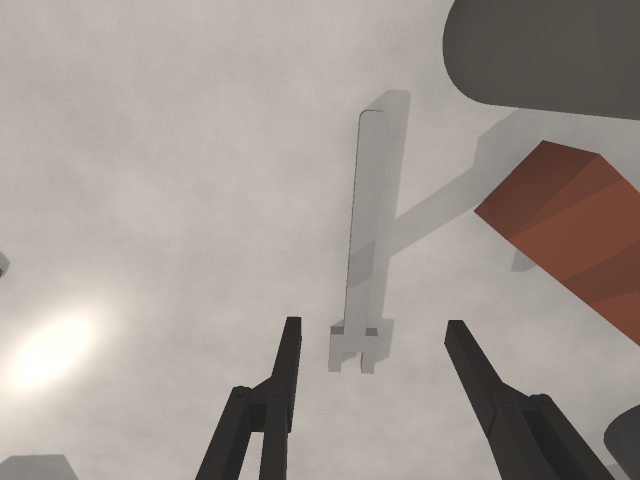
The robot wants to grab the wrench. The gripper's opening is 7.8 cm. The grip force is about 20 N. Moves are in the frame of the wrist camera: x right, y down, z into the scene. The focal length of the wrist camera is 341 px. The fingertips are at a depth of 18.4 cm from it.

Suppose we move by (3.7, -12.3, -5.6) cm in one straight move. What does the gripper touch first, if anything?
The block

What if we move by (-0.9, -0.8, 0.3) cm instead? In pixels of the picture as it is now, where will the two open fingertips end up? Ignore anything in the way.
(286, 313) and (428, 316)

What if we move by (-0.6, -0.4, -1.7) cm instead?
(287, 331) and (447, 334)
